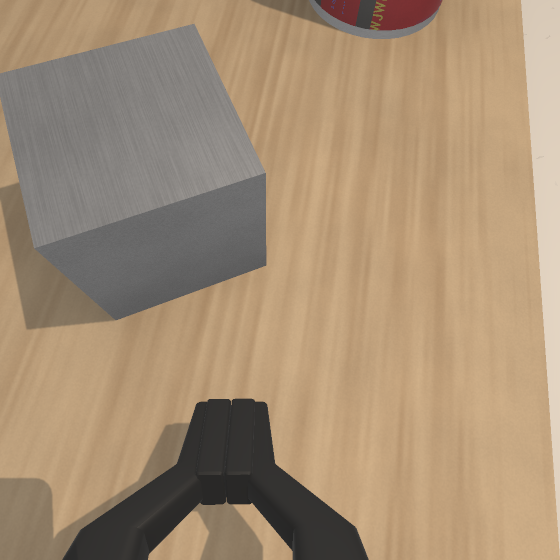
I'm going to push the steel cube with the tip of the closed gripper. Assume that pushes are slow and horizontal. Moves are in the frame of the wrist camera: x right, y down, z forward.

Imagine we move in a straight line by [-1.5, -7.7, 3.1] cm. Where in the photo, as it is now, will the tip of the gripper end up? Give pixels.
[199, 168]

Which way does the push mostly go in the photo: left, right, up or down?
up

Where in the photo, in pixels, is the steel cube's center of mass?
[151, 184]

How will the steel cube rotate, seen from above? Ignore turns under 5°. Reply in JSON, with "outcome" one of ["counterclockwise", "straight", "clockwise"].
{"outcome": "counterclockwise"}
